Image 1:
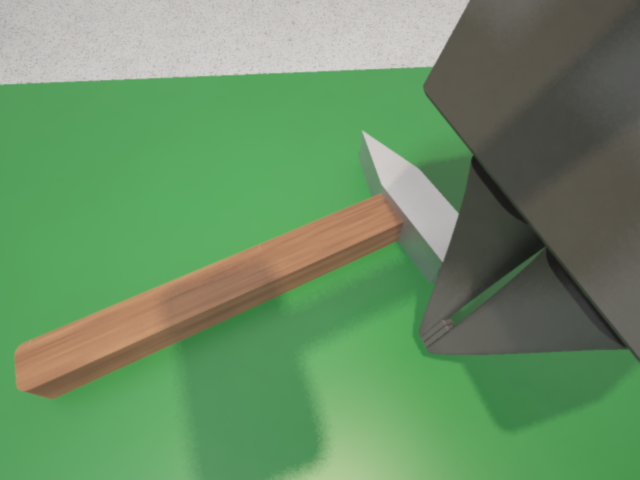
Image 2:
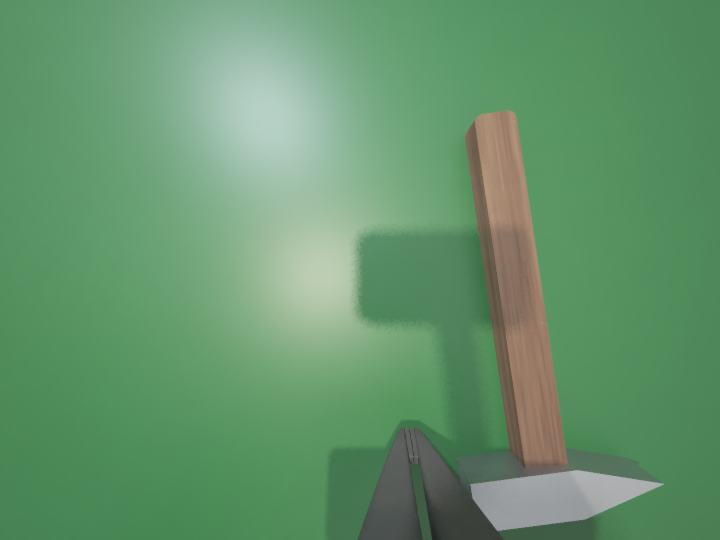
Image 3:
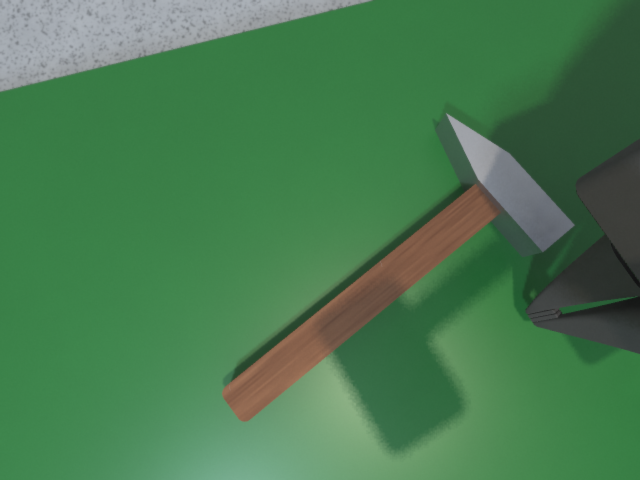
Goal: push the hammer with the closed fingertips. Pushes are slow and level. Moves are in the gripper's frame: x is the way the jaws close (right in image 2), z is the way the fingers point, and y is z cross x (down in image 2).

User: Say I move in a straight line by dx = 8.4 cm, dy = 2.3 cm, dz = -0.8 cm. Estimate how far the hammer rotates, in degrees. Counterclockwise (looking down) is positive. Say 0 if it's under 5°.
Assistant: 0

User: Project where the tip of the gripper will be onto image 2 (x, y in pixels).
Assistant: (591, 484)

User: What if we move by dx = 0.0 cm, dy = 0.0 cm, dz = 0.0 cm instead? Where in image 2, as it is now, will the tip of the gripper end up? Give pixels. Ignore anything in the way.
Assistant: (408, 430)

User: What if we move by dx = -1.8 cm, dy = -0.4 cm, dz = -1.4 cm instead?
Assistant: (370, 447)
